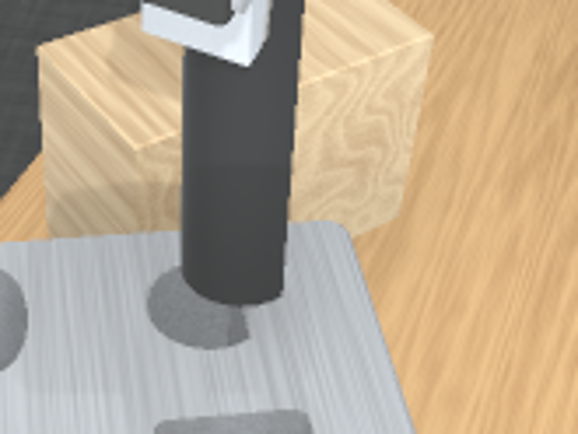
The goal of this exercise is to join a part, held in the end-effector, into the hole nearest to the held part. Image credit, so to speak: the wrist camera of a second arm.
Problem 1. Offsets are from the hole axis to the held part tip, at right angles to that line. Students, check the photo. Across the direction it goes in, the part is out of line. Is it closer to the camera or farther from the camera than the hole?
Farther
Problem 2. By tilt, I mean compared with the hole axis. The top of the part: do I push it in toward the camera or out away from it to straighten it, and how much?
In toward the camera, 5 degrees
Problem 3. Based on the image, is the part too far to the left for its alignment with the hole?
No
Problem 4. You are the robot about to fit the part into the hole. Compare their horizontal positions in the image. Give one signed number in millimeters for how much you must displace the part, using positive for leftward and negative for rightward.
+6 mm
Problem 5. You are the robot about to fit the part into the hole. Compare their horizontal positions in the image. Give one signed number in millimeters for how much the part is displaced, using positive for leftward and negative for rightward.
-6 mm
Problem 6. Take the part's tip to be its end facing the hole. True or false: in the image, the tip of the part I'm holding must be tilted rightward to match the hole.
False
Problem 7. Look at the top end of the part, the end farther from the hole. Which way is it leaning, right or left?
Left
